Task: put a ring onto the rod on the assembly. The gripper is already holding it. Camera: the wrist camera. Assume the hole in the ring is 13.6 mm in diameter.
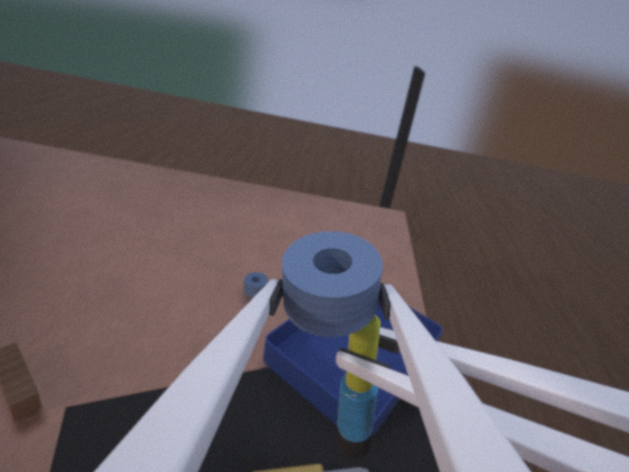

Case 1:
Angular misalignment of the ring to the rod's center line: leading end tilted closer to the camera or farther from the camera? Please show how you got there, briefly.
If it were straight, the ring would be seen about 52° from end-on
It's seen about 45° from end-on
Its rear end leans 52 - 45 = 7° closer to the camera, so its leading end points farther from the camera
Answer: farther
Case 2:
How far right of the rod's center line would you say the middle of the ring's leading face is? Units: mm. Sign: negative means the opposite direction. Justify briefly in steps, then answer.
Leading end at (330, 299), rod at (365, 317)
Gap along the axis ≈ 9.7 mm
Pushed straight on, it lands at (329, 320)
Its miss has a component of 36.0 px left
Scale that way ≈ 2.64 px/mm
Offset = 36.0 / 2.64 = 13.6 mm
Answer: -13.6
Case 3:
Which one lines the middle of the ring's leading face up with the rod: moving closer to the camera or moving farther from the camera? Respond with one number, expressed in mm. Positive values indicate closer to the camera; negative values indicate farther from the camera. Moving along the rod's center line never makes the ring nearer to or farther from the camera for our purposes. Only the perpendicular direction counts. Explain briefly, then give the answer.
Leading end at (330, 299), rod at (365, 317)
Gap along the axis ≈ 9.7 mm
Pushed straight on, it lands at (329, 320)
Its miss has a component of 4.9 px closer to the camera
Scale that way ≈ 1.82 px/mm
Offset = 4.9 / 1.82 = 2.7 mm
Answer: -2.7
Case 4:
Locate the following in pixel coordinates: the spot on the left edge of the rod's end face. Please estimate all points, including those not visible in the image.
(356, 317)
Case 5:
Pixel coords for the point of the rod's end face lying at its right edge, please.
(375, 318)
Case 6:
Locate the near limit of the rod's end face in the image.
(365, 324)
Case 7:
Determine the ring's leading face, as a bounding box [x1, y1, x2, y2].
[283, 268, 377, 337]
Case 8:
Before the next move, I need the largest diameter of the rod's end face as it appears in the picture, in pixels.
20
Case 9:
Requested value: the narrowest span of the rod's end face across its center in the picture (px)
13
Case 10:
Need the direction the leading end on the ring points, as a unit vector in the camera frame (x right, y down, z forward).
[-0.07, 0.87, 0.50]
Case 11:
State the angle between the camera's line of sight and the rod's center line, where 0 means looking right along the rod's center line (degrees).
49
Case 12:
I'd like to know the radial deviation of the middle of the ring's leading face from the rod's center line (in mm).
13.9
